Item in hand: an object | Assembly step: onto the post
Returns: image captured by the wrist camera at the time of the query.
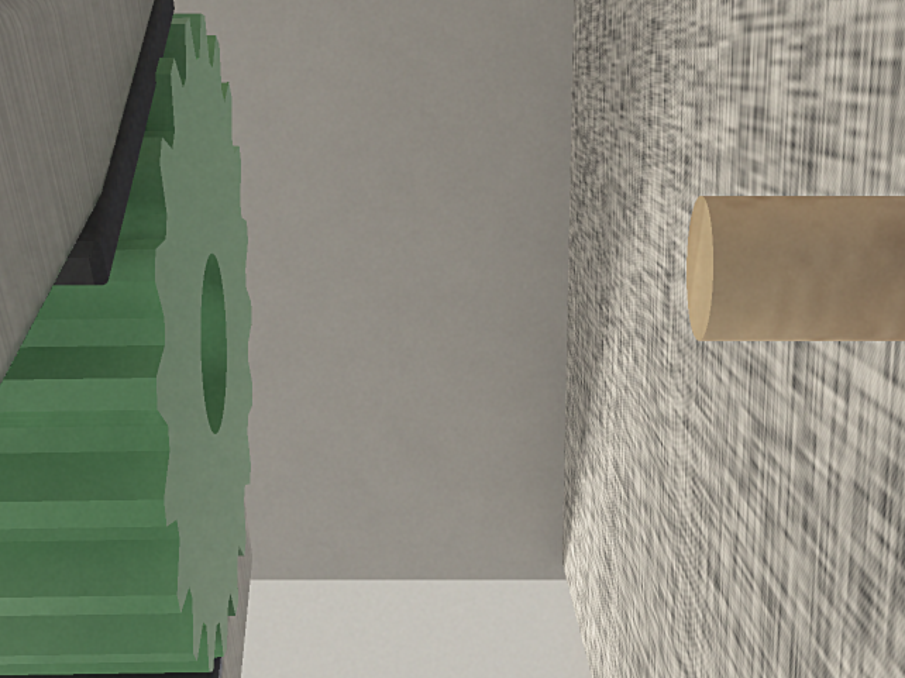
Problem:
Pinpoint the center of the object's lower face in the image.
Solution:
[214, 343]
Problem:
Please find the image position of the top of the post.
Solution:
[699, 268]
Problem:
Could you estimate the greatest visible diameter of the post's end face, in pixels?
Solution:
145
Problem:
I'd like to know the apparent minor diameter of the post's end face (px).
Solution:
27
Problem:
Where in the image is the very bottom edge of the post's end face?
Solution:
[698, 340]
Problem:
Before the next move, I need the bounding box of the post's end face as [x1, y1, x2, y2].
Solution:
[686, 195, 713, 340]
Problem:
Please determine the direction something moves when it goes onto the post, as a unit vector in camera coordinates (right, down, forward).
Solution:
[1.00, 0.00, 0.00]
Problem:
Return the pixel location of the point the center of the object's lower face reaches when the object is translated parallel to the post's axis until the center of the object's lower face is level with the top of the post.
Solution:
[756, 343]
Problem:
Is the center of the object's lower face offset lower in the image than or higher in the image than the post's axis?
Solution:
lower
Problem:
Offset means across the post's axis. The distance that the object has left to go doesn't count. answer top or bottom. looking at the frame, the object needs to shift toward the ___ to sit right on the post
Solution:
top
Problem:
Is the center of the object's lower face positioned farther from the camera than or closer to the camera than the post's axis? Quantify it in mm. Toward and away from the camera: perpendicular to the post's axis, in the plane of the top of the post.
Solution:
19 mm closer
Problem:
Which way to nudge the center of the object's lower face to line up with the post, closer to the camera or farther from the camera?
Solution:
farther
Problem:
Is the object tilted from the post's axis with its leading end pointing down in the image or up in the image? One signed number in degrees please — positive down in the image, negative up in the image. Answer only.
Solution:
-1
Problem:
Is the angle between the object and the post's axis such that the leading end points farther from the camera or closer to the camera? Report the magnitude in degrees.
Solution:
0°
